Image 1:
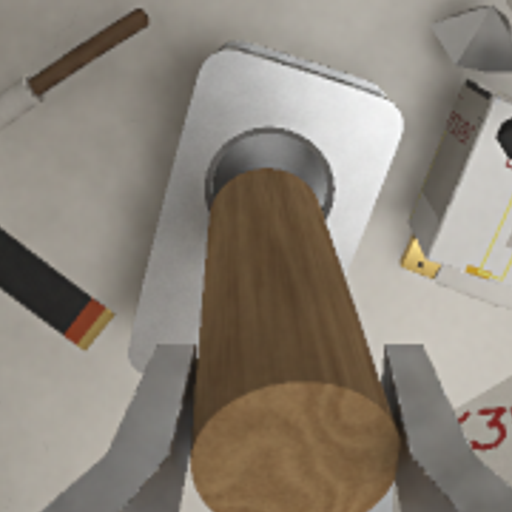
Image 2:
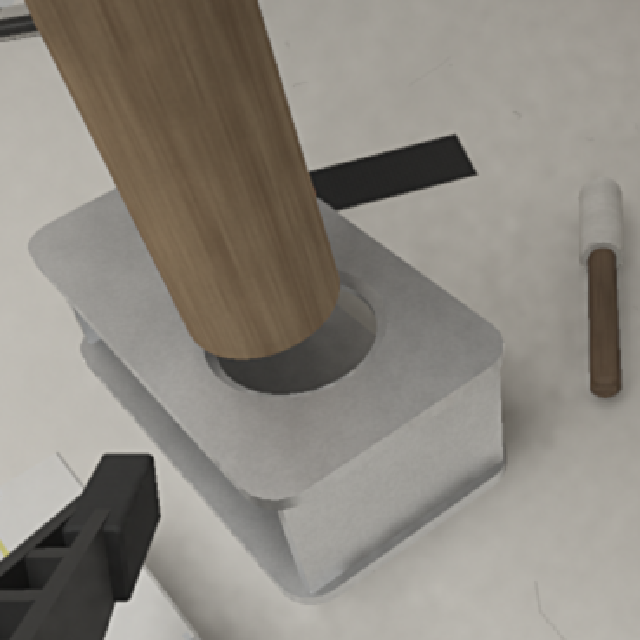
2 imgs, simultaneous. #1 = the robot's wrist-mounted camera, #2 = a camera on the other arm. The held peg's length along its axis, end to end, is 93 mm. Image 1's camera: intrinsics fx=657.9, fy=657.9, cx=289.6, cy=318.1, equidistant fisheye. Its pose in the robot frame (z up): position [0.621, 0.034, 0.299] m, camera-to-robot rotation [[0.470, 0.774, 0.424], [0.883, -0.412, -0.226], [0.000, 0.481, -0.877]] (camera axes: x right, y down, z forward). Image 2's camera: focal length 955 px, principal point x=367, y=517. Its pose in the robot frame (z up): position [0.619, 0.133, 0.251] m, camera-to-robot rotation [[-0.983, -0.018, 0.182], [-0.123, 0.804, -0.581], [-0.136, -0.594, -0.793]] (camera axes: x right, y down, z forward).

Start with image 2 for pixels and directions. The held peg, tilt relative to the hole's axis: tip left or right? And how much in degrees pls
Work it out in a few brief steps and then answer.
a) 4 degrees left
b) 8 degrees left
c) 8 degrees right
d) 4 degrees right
Tip at x=261, y=298
50 mm back along its center line: x=160, y=40
If it were straight, that would be at x=183, y=27
The difference has a component of 25.4 px left
At about 7.01 px/mm, that's 25.4 / 7.01 = 3.6 mm
Its rear end leans asin(3.6 / 50) = 4° that way, so its tip points right
Final answer: d
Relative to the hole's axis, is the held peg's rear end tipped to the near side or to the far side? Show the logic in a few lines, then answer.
If it were straight, the held peg would be seen about 52° from end-on
It's seen about 50° from end-on
Its rear end leans 52 - 50 = 2° to the near side, so its tip points to the far side
Final answer: Near side
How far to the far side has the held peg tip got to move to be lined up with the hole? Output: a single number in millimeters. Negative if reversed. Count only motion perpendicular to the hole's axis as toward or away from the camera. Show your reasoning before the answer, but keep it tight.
Image 2: tip at x=261, y=298, hole at x=294, y=329
Image 1: tip at x=266, y=222, hole at x=269, y=190
Let g be the gap along the axis, d the offset away from image 2's camera, and s the offset to the right in image 2
s ≈ -4.3 mm
In image 2 it looks 6.9 mm out along the axis: 0.76 g + 0.65 d + 0.01 s = 6.9
In image 1 it looks -0.1 mm across the axis (right is positive): -0.58 d - 0.81 s = -0.1
Solving: g = 3.9 mm, d = 6.2 mm
Final answer: -6.2
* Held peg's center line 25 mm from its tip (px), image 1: x=271, y=262
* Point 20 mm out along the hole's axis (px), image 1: x=266, y=216
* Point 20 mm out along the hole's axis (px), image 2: x=271, y=239
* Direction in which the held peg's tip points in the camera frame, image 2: [0.20, 0.54, 0.82]
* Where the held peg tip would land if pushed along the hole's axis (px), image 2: x=266, y=313
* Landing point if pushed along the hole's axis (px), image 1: x=266, y=217
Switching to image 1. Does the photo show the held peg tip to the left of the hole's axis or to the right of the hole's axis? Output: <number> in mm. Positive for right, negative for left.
-0.1
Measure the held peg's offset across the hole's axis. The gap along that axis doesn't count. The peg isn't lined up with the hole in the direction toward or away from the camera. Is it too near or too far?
Too far
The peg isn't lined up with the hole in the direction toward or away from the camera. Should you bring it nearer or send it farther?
Nearer
